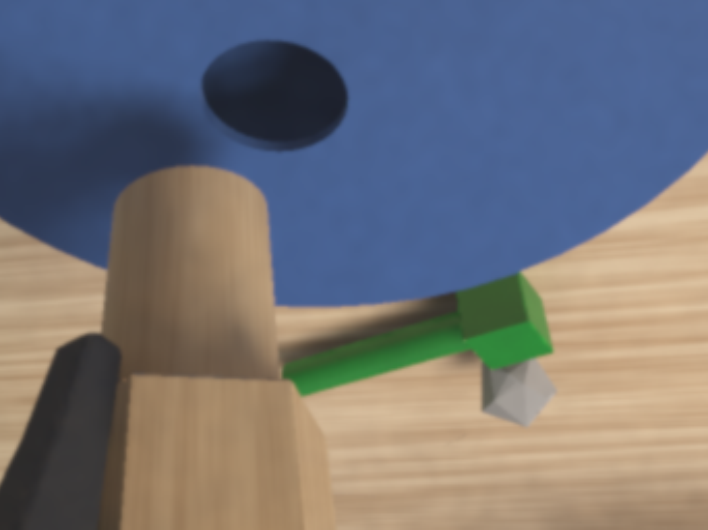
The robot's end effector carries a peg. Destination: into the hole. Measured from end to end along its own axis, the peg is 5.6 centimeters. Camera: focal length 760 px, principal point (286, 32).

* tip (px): (191, 214)
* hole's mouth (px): (273, 99)
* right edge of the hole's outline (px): (346, 110)
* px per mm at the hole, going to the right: 6.0
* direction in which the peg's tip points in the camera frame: [-0.08, -0.66, 0.74]
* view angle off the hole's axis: 42°
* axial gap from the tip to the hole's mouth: 17 mm
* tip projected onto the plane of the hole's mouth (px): (207, 136)
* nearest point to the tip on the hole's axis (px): (264, 176)
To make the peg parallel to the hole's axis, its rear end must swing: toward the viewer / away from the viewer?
toward
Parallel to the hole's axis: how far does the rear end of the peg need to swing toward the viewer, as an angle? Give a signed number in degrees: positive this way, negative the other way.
4
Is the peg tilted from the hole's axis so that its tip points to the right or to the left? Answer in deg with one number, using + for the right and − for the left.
-9
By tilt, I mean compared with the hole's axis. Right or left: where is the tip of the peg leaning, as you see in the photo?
left
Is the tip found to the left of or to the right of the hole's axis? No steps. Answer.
left
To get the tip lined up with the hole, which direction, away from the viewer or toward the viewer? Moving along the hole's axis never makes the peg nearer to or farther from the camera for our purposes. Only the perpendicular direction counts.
toward
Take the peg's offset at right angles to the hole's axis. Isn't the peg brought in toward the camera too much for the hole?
No
